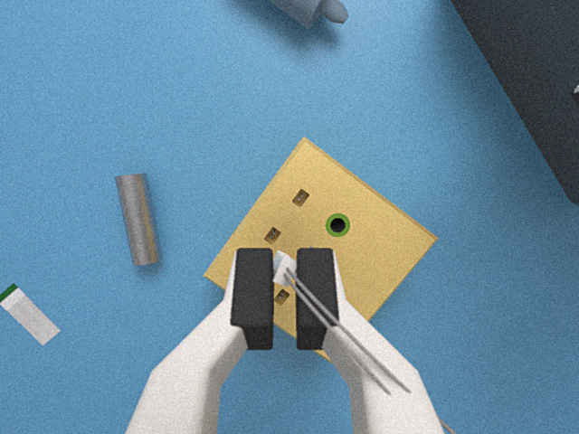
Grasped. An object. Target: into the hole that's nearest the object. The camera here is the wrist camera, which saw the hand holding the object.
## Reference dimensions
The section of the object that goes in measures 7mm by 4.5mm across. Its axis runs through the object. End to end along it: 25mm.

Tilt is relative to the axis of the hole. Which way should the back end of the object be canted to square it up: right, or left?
It should be canted left.
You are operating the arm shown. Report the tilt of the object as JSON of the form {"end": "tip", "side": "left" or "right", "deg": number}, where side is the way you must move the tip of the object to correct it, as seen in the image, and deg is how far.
{"end": "tip", "side": "right", "deg": 6}
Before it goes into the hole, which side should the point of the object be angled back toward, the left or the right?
It should be angled back toward the right.
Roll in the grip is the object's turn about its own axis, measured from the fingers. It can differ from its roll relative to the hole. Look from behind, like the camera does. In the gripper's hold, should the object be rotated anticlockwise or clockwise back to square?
It should be rotated anticlockwise by 24 degrees.
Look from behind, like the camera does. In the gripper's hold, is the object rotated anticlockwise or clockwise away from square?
It's rotated clockwise by 24 degrees.
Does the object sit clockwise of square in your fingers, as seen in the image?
Yes
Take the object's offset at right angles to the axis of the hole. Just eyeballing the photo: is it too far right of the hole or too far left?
It's too far right.
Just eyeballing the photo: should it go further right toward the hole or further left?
It should go further left.
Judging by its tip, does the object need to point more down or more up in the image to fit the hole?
up
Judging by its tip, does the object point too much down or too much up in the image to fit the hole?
down
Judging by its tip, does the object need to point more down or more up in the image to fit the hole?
up
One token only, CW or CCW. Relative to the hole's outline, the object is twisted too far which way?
CCW
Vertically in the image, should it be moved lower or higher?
Higher
